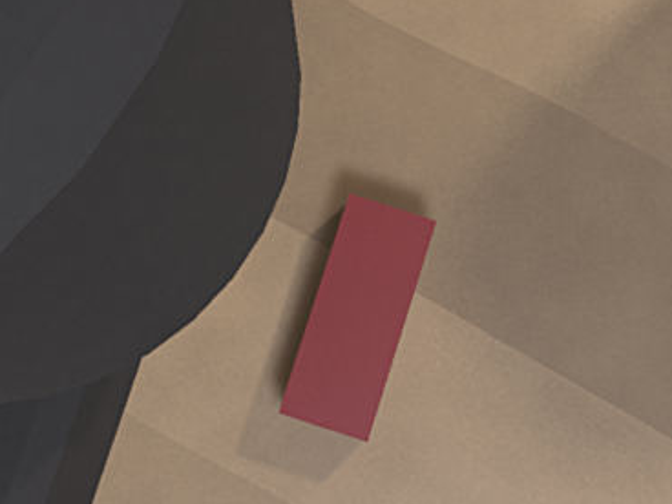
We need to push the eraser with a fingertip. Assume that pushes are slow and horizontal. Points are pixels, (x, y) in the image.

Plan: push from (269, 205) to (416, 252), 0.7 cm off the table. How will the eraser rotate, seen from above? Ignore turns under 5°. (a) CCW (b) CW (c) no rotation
b
